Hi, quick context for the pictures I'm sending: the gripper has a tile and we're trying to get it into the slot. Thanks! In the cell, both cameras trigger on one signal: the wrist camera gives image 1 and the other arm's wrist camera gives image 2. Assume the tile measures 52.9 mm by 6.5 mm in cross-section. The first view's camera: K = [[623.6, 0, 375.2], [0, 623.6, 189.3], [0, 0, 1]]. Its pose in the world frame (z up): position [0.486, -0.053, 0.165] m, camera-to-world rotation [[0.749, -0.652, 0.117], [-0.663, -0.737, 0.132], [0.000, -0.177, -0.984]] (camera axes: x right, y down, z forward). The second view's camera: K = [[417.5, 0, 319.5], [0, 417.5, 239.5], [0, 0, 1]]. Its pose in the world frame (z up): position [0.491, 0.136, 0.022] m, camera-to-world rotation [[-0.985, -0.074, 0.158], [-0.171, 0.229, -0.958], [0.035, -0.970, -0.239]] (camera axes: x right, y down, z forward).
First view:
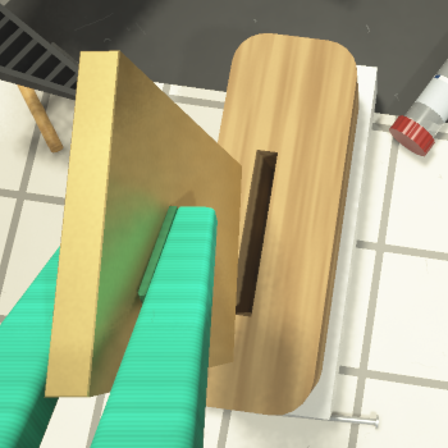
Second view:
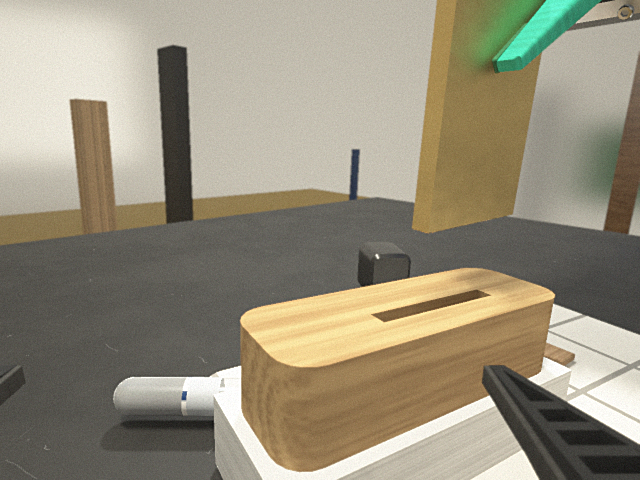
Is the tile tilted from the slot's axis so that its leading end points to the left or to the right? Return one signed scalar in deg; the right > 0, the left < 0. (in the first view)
3

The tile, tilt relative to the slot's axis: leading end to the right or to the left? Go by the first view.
Right

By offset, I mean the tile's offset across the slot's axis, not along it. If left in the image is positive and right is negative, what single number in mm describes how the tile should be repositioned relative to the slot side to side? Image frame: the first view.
-1.5 mm

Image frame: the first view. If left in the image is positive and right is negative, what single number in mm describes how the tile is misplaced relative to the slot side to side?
+1.5 mm

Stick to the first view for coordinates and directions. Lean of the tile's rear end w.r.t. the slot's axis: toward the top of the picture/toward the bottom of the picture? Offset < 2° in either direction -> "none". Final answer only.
none

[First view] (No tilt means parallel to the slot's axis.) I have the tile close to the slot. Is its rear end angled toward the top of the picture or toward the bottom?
Top

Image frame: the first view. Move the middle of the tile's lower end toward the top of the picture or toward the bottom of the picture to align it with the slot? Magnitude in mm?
11.4 mm up

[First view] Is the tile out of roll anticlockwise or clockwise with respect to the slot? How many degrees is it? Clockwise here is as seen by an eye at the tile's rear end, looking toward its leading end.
7° anticlockwise

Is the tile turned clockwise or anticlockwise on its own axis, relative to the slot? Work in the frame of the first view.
Anticlockwise
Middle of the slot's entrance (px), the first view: (254, 231)
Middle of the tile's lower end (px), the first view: (226, 261)
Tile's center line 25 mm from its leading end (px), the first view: (196, 251)
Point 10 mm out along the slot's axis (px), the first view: (247, 227)
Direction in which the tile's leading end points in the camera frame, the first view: [0.04, 0.20, 0.98]
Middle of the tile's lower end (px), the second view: (466, 221)
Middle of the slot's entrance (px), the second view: (435, 304)
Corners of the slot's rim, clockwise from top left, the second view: (370, 314), (476, 289), (491, 295), (384, 322)
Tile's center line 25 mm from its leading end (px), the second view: (477, 149)
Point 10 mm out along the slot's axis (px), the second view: (438, 277)
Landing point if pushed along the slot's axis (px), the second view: (457, 298)
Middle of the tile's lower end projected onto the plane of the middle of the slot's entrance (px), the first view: (248, 267)

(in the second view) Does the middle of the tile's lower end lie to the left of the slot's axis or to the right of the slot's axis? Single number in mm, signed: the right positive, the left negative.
7.4

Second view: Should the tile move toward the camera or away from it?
toward

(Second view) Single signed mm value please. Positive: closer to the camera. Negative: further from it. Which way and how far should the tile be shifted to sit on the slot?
8.8
